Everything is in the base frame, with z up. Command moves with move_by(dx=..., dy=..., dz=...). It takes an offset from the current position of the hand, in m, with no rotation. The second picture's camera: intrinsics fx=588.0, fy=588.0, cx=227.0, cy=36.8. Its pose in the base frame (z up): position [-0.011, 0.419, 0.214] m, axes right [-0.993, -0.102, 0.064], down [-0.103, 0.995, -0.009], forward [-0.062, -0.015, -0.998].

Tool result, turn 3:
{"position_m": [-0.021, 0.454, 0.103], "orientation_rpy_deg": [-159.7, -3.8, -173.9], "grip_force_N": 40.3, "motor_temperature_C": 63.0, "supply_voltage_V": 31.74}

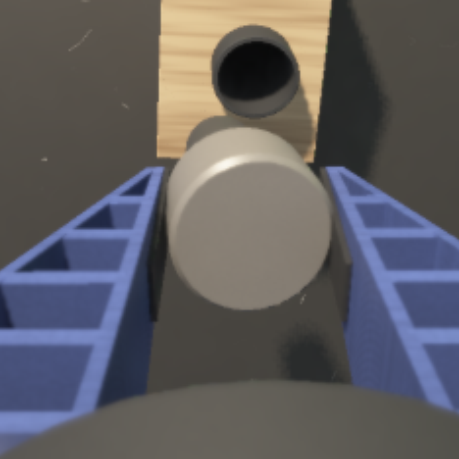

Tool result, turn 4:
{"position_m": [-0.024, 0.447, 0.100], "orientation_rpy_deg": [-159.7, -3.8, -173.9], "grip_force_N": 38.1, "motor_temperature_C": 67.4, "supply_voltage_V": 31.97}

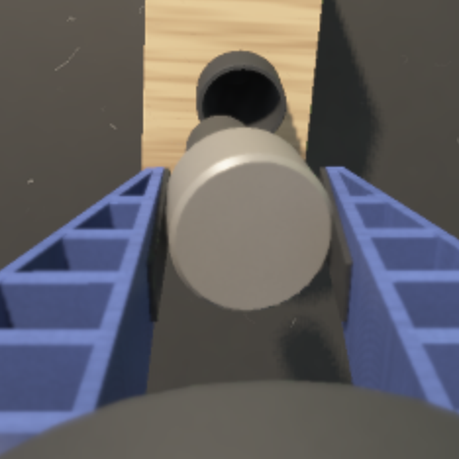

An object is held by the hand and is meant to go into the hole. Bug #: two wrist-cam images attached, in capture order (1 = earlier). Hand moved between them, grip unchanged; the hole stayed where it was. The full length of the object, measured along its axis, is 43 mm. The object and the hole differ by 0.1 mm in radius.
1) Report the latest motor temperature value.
67.4 C
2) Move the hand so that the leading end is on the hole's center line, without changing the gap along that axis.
move_by(dx=-0.006, dy=-0.005, dz=0.002)
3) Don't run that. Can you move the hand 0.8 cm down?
move_by(dx=0.000, dy=0.000, dz=-0.008)
